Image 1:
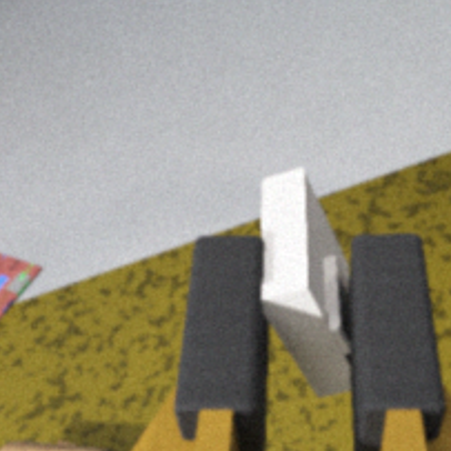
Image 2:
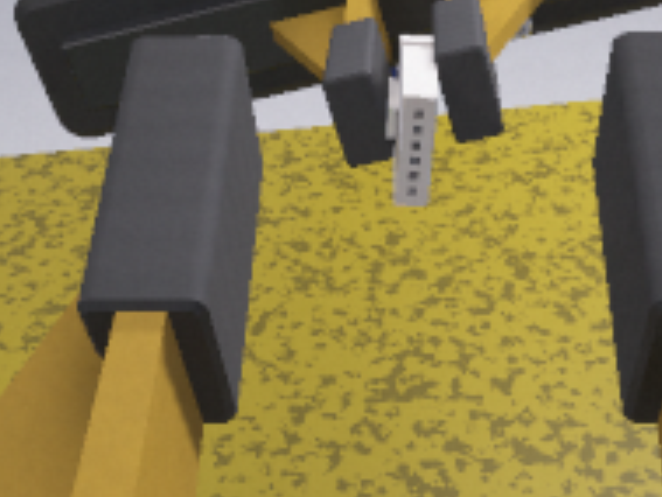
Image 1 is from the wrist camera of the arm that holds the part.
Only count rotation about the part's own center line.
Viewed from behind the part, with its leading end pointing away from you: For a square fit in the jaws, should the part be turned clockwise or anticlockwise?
Clockwise
